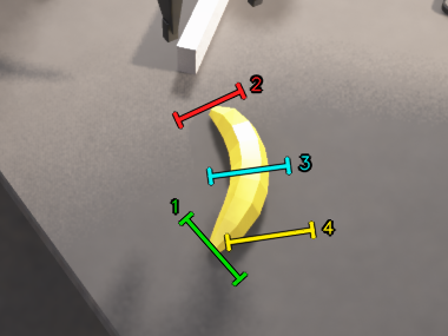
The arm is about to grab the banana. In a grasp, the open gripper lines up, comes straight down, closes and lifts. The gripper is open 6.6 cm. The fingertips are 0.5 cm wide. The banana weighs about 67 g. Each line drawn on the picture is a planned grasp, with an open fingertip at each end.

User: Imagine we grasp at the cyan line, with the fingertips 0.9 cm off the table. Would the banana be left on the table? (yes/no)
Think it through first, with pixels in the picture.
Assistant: Open fingertips: (210, 176) and (288, 165)
Way in: clear.
The fingers overlap it by 1.7 cm from their tips.
Width at the pads: 3.1 cm
Once gripped, the pads press on it about 10° from head-on.
Weight: about 67 g
Center of mass: (241, 169), 0.5 cm horizontally from the middle of where it's gripped
The pads can hold that.
Answer: no
